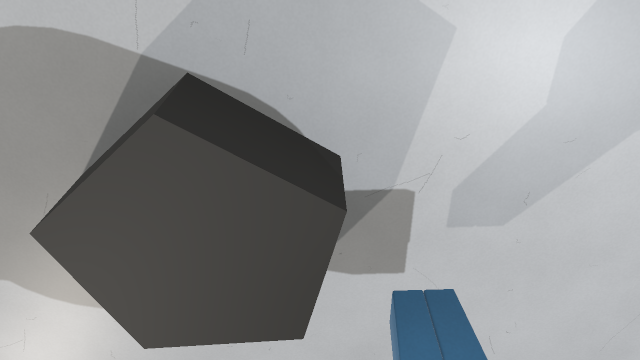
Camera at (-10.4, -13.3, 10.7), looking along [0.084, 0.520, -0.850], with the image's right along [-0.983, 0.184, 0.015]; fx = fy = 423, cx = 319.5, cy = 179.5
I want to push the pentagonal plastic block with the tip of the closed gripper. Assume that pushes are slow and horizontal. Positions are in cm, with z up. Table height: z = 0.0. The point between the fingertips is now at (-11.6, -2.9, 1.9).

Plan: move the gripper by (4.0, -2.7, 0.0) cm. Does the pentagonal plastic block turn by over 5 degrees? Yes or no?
No

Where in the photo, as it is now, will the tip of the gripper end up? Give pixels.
(271, 261)

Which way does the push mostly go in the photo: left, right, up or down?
left

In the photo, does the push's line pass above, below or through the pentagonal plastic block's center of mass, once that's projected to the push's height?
Through it

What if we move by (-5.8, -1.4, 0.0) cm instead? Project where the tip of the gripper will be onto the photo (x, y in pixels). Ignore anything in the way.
(628, 242)

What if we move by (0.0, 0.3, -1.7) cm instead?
(410, 273)
